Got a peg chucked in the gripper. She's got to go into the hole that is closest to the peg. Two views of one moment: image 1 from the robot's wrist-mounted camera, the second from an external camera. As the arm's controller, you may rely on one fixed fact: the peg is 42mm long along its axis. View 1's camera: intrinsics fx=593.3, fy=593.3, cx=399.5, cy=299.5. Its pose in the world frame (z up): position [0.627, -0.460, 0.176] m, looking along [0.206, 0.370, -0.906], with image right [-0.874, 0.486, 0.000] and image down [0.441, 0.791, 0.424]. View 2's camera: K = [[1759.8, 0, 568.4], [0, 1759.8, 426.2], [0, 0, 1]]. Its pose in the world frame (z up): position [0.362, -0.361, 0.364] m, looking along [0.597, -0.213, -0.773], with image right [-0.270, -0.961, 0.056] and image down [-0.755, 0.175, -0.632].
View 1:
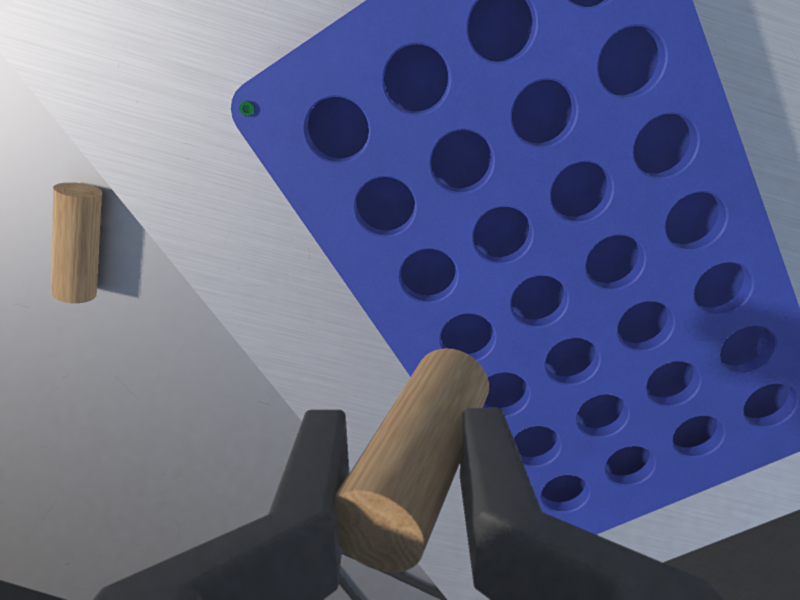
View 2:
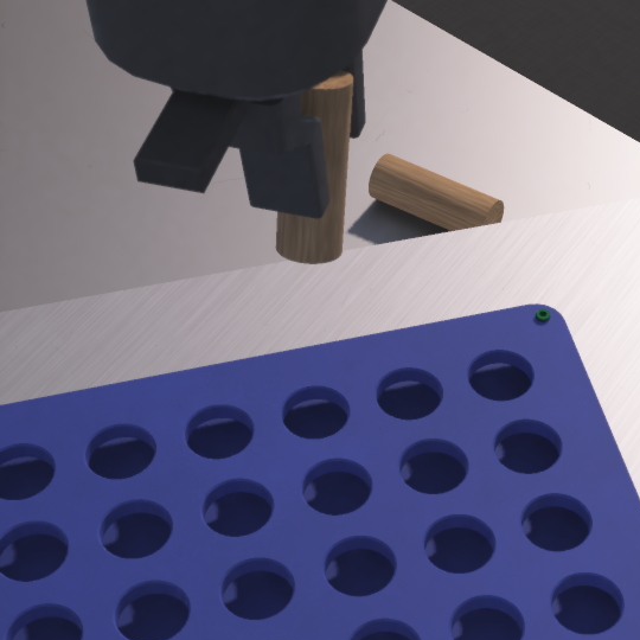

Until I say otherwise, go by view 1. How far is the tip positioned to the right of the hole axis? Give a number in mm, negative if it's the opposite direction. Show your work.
Tip at [452, 381], hole at [428, 276]
Gap along the axis ≈ 61.8 mm
Pushed straight in, it lands at [435, 267]
Its miss has a component of 8.0 px to the right
Scale that way ≈ 3.36 px/mm
Offset = 8.0 / 3.36 = 2.4 mm
=> +2.4

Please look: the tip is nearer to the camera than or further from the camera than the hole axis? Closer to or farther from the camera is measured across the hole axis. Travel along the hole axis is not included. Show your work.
View 1: tip at [452, 381], hole at [428, 276]
View 2: tip at [309, 249], hole at [315, 412]
Let g be the gap along the axis, d the offset away from view 1's camera, and s the offset to the right in view 1
s ≈ 2.4 mm
In view 1 it looks 21.8 mm out along the axis: 0.39 g + 0.92 d - 0.02 s = 21.8
In view 2 it looks 37.3 mm out along the axis: 0.64 g + 0.19 d - 0.74 s = 37.3
Solving: g = 61.8 mm, d = -2.4 mm
=> nearer

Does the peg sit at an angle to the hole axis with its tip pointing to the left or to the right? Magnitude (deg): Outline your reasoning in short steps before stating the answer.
Tip at [452, 381]
30 mm back along its center line: [401, 479]
If it were straight, that would be at [467, 486]
The difference has a component of 64.8 px to the left
At about 6.29 px/mm, that's 64.8 / 6.29 = 10.3 mm
Its rear end leans asin(10.3 / 30) = 20° that way, so its tip points to the right
=> right, 20°
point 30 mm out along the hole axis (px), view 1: [433, 322]
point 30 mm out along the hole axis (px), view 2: [308, 333]
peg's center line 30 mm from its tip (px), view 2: [315, 126]
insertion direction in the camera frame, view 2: [-0.06, 0.63, 0.77]
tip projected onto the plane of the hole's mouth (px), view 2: [323, 420]

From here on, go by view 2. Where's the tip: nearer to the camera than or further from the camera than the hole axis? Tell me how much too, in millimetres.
nearer, 2.9 mm

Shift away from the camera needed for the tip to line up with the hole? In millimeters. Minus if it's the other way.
+2.9
